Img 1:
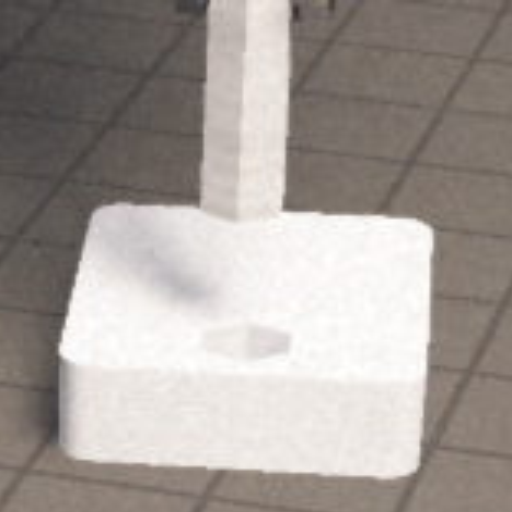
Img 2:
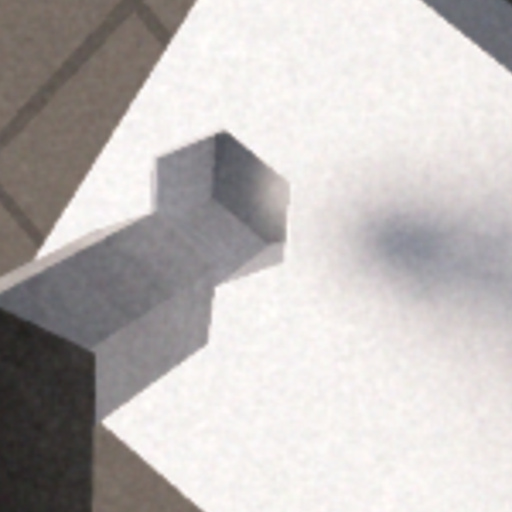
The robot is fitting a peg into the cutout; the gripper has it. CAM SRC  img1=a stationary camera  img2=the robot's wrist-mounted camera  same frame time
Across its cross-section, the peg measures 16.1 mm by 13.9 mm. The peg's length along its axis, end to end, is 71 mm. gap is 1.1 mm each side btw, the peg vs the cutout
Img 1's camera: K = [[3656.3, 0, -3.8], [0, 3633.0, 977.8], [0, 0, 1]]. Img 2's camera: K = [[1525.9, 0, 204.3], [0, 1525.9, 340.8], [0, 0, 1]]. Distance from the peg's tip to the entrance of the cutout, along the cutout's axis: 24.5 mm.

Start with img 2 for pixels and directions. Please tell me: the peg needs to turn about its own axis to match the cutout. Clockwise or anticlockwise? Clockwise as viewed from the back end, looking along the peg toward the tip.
anticlockwise

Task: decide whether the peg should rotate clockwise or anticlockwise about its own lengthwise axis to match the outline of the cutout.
anticlockwise
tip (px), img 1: (241, 205)
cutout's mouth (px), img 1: (245, 339)
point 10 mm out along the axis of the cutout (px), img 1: (247, 288)
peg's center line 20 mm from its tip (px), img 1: (247, 100)
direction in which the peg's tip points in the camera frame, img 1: [-0.01, 0.80, 0.60]
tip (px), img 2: (149, 287)
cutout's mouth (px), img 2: (218, 211)
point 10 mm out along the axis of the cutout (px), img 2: (180, 237)
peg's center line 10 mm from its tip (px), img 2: (97, 319)
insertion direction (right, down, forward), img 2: [0.42, -0.35, 0.84]
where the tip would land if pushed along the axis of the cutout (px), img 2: (248, 216)
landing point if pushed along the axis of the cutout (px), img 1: (235, 332)
